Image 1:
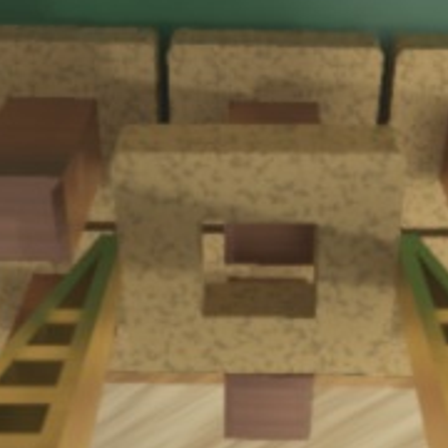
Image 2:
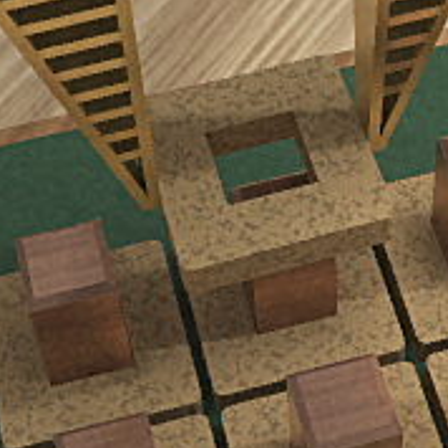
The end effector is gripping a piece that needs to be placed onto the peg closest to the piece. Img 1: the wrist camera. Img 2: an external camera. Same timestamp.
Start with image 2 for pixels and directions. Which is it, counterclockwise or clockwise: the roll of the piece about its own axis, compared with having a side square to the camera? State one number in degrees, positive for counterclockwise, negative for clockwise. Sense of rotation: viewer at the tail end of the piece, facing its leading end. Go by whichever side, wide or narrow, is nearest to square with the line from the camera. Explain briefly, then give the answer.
Across its leading end, its midline runs from x=161, y=209 to x=363, y=156
Square to the camera, that would run from x=158, y=191 to x=367, y=173
So it's rolled about 12° counterclockwise
=> 12
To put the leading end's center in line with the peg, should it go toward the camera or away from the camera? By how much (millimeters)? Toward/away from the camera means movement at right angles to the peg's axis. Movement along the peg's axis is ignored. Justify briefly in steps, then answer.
Image 2: leading end at x=263, y=182, peg at x=282, y=207
Image 1: leading end at x=259, y=238, peg at x=275, y=231
Let g be the gap along the axis, d the offset away from image 2's camera, and s the offset to the right in image 2
s ≈ -3.9 mm
In image 2 it looks 5.9 mm out along the axis: 0.56 g + 0.83 d + 0.01 s = 5.9
In image 1 it looks 1.2 mm out along the axis: 0.58 g - 0.79 d + 0.21 s = 1.2
Solving: g = 6.9 mm, d = 2.5 mm
=> toward, 2.5 mm
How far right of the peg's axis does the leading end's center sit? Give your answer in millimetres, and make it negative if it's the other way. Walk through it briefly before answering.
Leading end at x=263, y=182, peg at x=282, y=207
Gap along the axis ≈ 6.9 mm
Pushed straight on, it lands at x=264, y=200
Its miss has a component of 16.9 px left
Scale that way ≈ 4.33 px/mm
Offset = 16.9 / 4.33 = 3.9 mm
=> -3.9
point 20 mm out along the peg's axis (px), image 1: x=277, y=298
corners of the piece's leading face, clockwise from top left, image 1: x=119, y=123, x=399, y=124, x=378, y=336, x=139, y=335
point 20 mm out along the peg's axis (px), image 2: x=279, y=156
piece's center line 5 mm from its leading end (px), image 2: x=262, y=169
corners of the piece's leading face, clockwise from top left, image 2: x=137, y=128, x=332, y=78, x=396, y=240, x=187, y=296
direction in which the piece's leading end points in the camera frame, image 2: [0.02, 0.58, 0.82]
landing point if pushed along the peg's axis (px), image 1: x=259, y=217
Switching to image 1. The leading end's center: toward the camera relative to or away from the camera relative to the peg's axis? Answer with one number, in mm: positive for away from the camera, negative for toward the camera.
-3.4
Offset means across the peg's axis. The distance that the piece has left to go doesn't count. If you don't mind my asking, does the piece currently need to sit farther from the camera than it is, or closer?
farther
